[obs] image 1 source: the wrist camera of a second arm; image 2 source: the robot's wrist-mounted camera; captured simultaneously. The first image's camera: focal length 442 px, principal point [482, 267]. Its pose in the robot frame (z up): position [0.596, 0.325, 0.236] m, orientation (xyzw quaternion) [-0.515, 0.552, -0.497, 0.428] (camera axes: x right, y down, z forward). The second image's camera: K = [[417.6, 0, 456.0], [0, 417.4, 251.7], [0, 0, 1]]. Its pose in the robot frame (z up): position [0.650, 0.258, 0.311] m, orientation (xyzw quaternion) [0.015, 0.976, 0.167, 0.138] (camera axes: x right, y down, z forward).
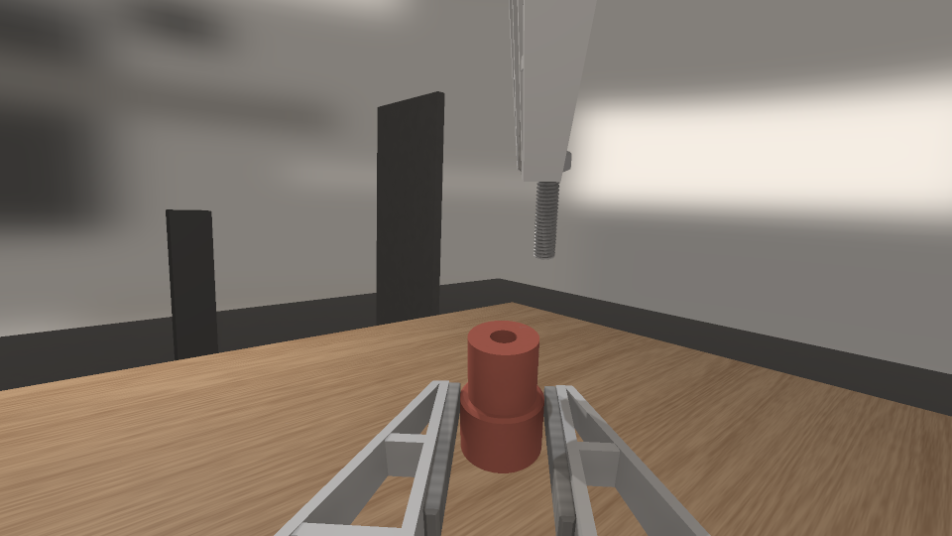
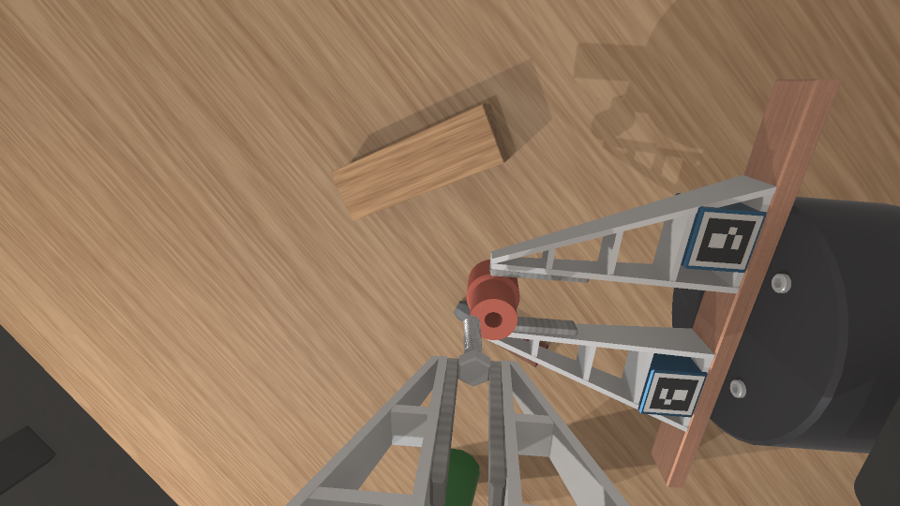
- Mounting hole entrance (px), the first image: [503, 336]
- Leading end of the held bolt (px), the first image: [544, 255]
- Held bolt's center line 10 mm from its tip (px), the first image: [547, 201]
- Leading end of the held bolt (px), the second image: [471, 322]
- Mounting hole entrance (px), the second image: [493, 320]
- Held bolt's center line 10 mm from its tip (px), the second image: [472, 347]
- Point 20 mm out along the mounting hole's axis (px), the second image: [494, 366]
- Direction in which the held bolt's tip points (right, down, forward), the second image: [0.01, -0.39, 0.92]
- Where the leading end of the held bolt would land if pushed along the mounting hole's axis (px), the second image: [473, 295]
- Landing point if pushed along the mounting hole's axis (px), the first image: [540, 322]
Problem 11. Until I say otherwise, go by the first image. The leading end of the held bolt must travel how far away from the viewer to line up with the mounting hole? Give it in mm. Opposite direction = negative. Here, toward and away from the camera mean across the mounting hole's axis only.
-6.3
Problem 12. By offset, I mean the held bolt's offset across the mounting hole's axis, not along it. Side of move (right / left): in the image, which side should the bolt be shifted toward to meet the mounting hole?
Left
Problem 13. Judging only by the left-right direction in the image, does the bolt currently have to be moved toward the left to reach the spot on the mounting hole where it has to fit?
Yes
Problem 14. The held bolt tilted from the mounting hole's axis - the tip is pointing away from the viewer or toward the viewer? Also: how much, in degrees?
4° away
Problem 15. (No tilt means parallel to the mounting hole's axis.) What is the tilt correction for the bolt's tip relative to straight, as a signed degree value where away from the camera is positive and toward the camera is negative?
-4°
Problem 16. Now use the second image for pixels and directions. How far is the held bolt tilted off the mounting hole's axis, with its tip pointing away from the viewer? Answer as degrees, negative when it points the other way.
0
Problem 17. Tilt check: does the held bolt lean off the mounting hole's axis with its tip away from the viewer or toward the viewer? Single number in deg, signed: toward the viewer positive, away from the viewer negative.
0
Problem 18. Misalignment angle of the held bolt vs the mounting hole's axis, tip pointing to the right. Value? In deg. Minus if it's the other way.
-4
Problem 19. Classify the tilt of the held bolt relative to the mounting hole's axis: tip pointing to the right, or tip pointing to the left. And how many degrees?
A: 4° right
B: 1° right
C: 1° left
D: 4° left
D
